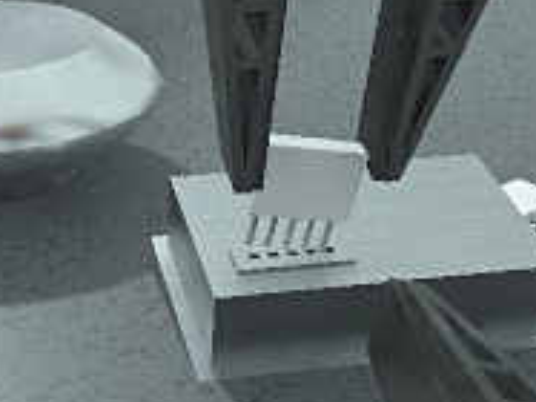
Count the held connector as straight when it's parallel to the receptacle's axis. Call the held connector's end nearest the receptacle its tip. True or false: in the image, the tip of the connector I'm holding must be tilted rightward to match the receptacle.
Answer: True
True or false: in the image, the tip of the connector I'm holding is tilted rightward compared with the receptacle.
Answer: False
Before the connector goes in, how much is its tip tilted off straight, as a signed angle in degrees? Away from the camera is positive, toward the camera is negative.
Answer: -5°
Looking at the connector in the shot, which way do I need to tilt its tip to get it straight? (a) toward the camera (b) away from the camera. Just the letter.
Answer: b
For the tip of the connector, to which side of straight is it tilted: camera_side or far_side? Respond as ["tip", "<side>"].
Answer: ["tip", "camera_side"]
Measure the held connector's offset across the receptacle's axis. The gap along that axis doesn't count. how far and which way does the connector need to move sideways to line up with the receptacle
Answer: 1.4 mm right
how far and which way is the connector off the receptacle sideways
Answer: 1.4 mm left
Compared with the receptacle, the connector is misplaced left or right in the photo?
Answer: Left
